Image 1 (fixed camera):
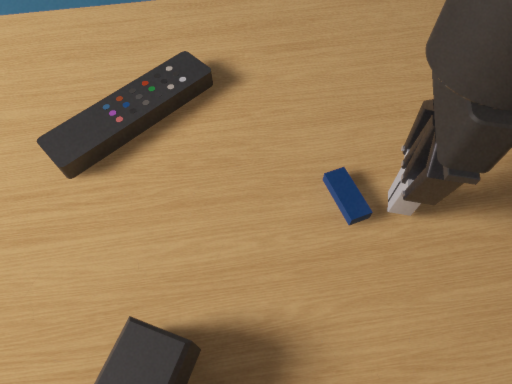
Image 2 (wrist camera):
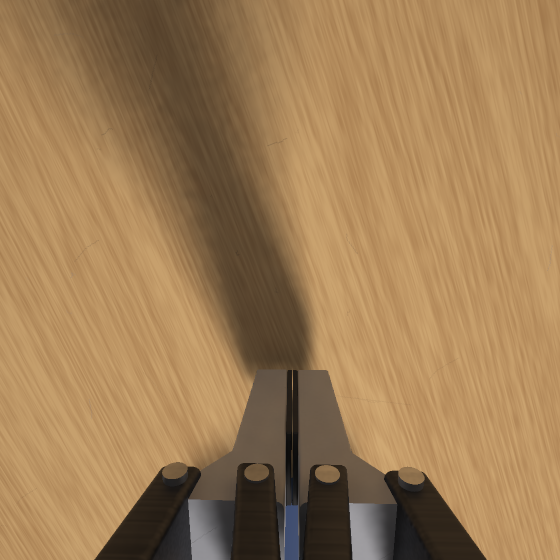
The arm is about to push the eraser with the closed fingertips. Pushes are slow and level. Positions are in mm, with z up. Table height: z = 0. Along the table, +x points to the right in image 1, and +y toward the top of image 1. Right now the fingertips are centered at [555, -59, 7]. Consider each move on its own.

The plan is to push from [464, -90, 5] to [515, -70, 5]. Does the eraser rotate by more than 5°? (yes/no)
yes

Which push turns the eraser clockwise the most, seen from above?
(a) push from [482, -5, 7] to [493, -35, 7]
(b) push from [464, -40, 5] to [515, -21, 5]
(b)

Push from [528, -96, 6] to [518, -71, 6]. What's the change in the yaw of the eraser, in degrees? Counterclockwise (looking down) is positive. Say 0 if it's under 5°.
0

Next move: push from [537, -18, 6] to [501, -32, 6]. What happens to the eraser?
It slides, and turns counterclockwise by about 40° (seen from above).

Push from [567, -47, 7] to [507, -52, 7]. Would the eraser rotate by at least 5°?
Yes.

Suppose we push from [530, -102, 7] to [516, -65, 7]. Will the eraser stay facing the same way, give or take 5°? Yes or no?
Yes
